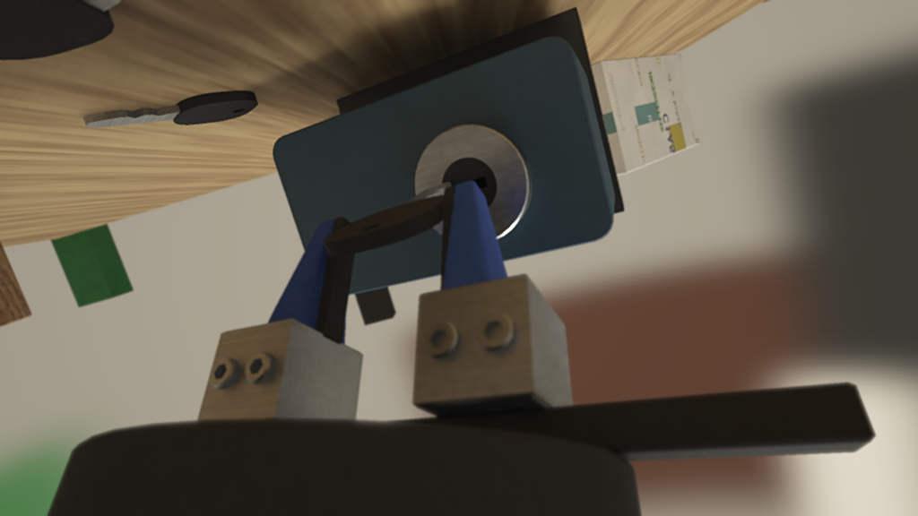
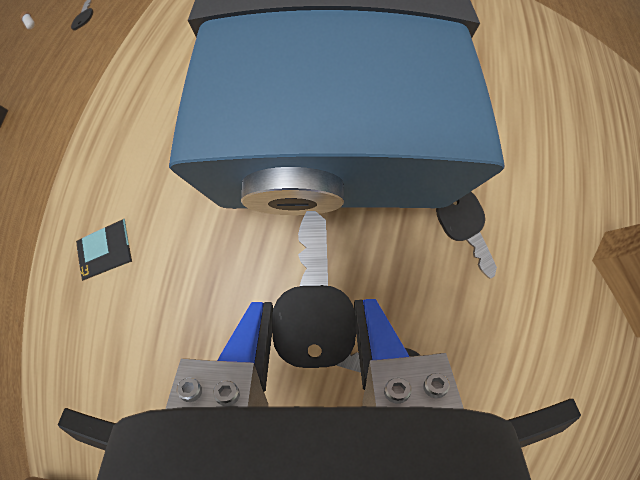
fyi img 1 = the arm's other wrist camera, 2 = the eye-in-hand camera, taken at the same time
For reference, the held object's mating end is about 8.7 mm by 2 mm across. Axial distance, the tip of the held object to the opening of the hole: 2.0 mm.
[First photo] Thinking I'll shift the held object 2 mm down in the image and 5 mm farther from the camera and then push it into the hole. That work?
Not yet. That move goes the wrong way. Tilt the held object's back end 6° up in the image, pivoting on its tip. Shift the held object 2 mm down in the image and 5 mm closer to the camera. Then slide it straight in.
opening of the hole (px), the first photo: [468, 186]
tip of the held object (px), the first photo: [445, 186]
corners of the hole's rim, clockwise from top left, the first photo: [450, 186], [484, 176], [487, 186], [453, 196]
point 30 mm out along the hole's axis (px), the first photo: [426, 201]
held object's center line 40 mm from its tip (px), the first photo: [375, 234]
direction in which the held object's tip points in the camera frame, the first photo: [0.29, -0.34, 0.90]
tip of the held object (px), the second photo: [311, 212]
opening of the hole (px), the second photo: [292, 204]
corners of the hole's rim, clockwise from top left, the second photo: [276, 203], [308, 203], [308, 205], [277, 205]
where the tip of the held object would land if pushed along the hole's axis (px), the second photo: [311, 205]
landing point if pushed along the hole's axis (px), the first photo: [447, 185]
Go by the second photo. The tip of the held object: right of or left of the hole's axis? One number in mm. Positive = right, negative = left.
6
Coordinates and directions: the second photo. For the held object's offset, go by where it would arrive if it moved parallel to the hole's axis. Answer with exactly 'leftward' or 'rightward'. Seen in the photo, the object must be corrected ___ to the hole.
leftward
